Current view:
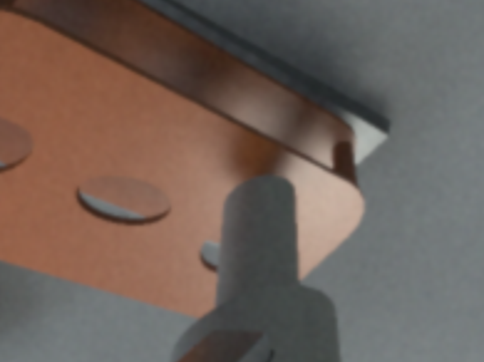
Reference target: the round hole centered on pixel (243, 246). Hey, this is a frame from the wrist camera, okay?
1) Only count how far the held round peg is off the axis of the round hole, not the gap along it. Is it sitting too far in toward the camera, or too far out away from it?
Too far in toward the camera
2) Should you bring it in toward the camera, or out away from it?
Out away from it
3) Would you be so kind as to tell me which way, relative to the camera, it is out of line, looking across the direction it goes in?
Toward the camera
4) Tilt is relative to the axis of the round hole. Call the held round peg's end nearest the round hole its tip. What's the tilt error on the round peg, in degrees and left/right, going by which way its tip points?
2° left
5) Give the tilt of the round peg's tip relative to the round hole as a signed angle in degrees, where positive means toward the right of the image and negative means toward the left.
-2°
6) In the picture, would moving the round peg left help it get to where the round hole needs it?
Yes
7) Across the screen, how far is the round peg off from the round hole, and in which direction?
2.2 mm to the right
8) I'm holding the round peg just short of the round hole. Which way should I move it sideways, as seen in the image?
Left.
